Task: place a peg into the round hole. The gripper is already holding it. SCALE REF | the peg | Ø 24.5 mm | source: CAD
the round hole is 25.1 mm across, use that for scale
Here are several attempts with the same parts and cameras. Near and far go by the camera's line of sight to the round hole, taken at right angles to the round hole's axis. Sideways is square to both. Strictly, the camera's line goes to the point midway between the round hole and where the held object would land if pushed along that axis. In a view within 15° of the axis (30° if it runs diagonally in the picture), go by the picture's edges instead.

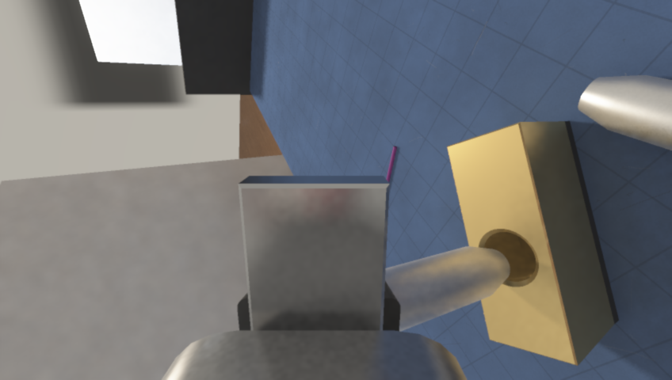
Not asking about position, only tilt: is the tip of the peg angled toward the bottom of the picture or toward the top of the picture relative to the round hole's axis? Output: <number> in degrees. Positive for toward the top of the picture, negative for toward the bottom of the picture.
-5.0
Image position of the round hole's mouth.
[505, 257]

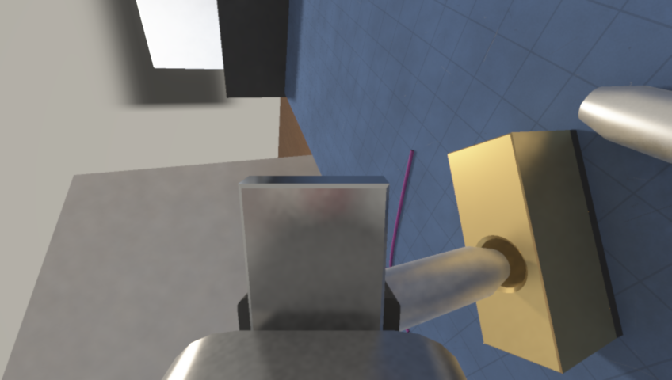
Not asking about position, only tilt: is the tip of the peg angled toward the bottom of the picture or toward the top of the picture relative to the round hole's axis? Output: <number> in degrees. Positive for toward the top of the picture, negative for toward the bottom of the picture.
0.0
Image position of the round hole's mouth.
[498, 263]

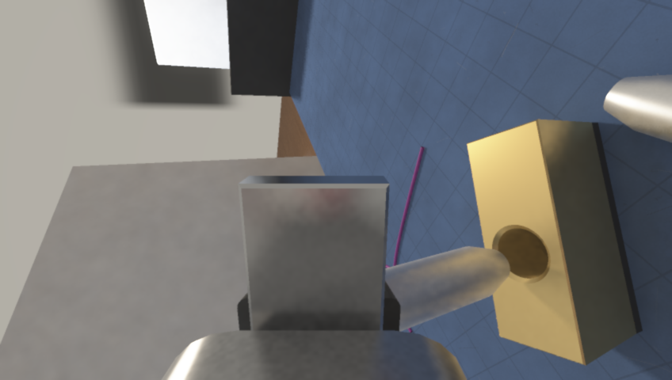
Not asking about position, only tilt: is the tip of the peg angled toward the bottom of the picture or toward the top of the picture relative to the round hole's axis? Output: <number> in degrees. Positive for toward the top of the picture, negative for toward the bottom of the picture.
+1.8
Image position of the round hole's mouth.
[518, 253]

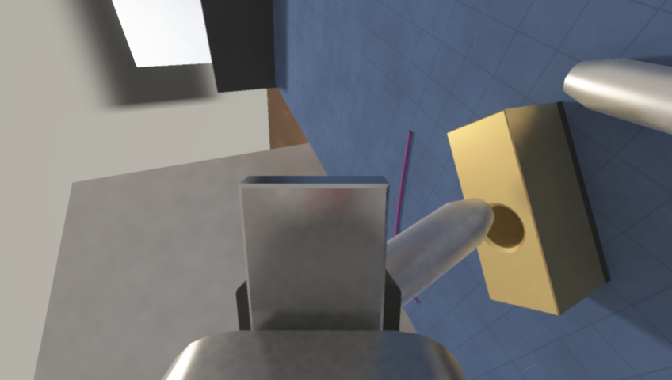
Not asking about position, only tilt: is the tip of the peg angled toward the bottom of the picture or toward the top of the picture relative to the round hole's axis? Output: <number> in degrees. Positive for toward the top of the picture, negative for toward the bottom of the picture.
+11.1
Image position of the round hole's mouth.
[499, 227]

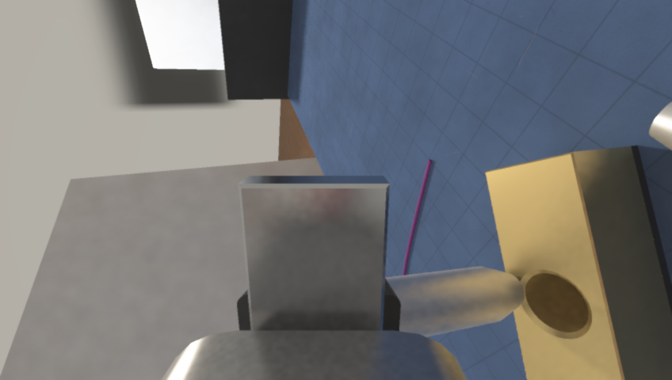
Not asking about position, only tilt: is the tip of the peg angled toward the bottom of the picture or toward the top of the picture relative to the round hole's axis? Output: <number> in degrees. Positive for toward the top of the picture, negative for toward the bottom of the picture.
-8.0
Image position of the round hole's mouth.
[551, 303]

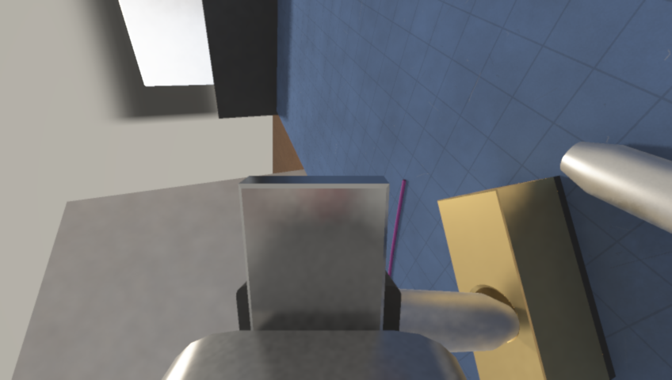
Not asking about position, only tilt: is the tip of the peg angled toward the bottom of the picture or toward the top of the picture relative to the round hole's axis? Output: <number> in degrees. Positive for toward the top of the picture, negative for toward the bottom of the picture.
-16.7
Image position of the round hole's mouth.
[491, 312]

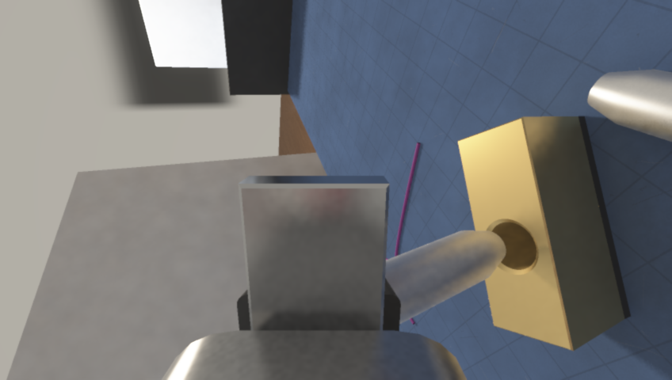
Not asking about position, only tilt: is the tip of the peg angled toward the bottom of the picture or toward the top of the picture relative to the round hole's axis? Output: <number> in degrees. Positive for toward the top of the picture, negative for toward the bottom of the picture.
+5.7
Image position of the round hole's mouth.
[509, 246]

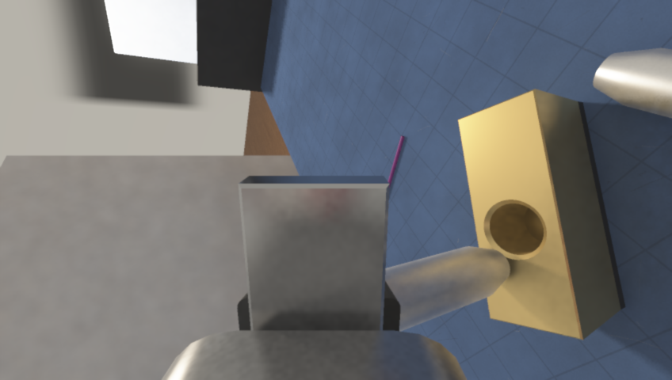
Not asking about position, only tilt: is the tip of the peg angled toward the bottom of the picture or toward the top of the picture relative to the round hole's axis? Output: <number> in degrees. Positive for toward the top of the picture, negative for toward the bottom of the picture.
+0.8
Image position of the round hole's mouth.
[512, 229]
